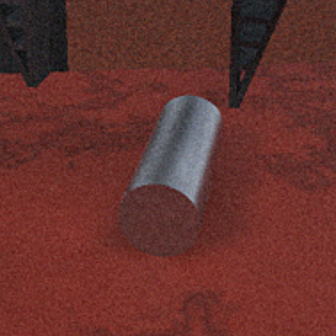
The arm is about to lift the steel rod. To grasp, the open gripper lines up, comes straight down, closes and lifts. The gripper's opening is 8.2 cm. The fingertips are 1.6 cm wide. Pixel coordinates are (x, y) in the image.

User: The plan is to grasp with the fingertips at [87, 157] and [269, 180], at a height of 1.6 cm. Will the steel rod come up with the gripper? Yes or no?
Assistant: Yes
